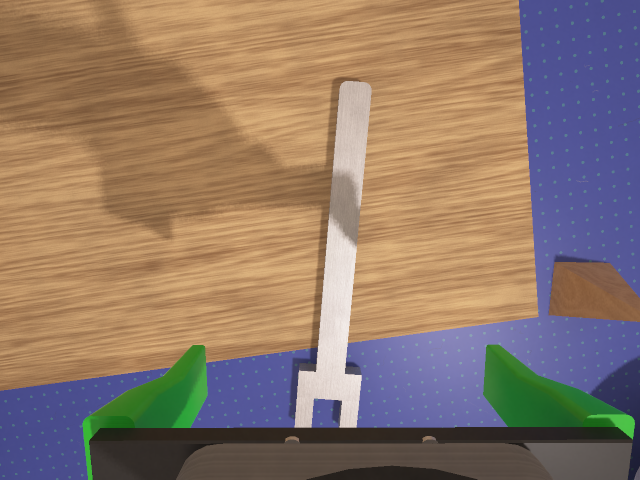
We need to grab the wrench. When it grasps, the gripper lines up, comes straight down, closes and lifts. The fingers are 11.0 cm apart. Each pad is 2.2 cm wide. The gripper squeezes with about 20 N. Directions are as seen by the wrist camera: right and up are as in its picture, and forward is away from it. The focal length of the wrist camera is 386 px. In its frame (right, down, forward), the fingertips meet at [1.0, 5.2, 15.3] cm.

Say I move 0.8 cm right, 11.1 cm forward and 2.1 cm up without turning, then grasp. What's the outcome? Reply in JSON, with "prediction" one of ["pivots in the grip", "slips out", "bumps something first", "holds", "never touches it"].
{"prediction": "holds"}

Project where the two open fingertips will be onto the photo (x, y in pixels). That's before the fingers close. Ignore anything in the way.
[266, 285] and [426, 285]

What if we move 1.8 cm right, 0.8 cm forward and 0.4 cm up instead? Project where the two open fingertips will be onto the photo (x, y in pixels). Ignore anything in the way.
[255, 356] and [520, 355]

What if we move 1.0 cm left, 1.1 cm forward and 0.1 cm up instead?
[190, 360] and [449, 359]

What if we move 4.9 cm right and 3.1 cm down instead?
[331, 449] and [609, 448]

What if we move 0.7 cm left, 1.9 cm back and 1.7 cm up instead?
[168, 341] and [487, 340]
